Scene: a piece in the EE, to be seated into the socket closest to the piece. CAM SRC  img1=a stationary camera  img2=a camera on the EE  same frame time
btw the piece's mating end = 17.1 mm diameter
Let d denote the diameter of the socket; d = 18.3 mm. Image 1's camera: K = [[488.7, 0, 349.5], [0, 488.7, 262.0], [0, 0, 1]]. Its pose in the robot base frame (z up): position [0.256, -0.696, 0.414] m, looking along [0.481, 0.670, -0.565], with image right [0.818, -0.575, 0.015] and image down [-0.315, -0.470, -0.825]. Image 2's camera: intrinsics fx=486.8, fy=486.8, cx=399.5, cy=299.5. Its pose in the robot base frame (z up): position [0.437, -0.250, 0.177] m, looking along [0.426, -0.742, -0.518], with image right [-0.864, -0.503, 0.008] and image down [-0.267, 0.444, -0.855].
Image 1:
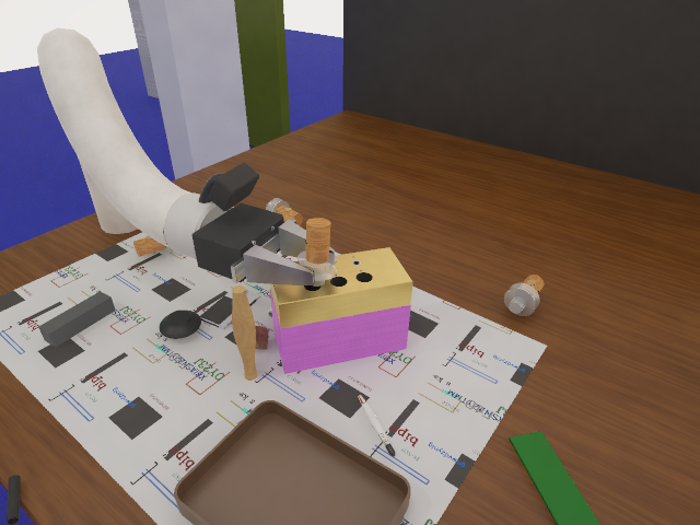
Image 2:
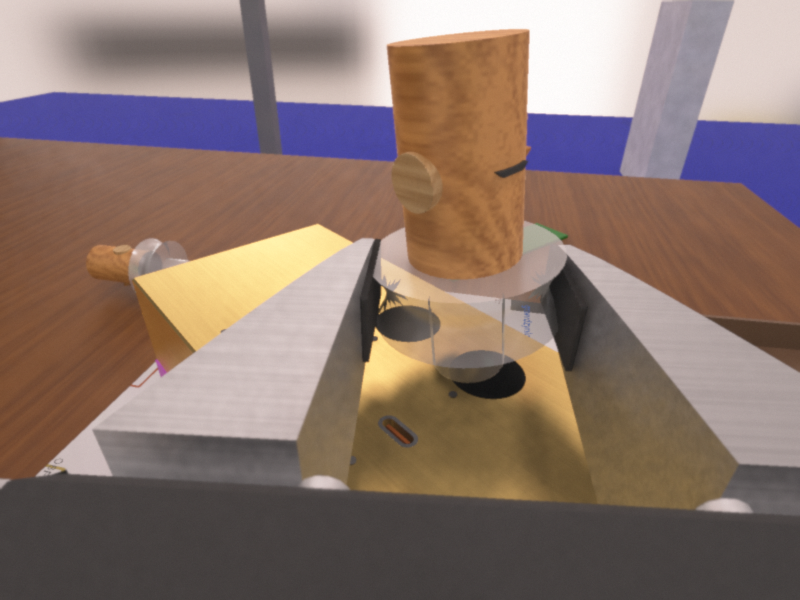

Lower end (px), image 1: [316, 282]
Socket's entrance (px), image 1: [312, 285]
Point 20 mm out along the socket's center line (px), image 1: [312, 270]
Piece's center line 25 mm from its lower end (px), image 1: [317, 261]
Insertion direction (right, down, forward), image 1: [-0.02, 0.82, 0.57]
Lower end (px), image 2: [468, 360]
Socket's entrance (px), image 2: [487, 373]
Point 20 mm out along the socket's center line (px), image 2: [496, 302]
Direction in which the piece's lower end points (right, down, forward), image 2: [0.10, 0.85, 0.51]
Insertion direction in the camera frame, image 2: [-0.01, 0.86, 0.52]
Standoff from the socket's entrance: 2.1 mm
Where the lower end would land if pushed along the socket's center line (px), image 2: [467, 367]
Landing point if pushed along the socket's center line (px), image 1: [316, 284]

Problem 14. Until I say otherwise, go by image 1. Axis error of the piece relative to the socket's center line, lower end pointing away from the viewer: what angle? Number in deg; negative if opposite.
-5

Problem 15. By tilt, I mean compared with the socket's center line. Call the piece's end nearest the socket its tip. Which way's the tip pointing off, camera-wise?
Toward the camera.

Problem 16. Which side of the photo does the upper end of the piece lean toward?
The right.

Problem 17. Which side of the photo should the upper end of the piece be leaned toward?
The left.
